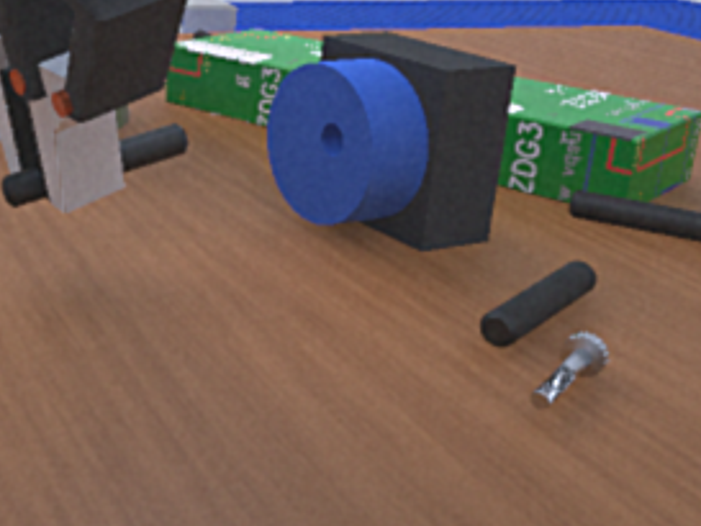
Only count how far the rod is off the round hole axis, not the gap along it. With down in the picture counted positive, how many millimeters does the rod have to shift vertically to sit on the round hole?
3.4 mm
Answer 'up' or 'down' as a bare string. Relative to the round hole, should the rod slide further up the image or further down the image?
down
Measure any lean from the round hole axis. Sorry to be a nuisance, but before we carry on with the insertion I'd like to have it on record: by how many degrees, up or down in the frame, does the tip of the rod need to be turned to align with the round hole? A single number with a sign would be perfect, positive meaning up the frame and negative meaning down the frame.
-11°
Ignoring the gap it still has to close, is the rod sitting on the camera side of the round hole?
No
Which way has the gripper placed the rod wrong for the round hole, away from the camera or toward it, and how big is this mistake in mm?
Away from the camera, 1.6 mm.
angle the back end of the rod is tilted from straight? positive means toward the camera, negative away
-8°
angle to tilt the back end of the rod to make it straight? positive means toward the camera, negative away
+8°
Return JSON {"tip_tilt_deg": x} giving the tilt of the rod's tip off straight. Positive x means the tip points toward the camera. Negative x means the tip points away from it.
{"tip_tilt_deg": 8}
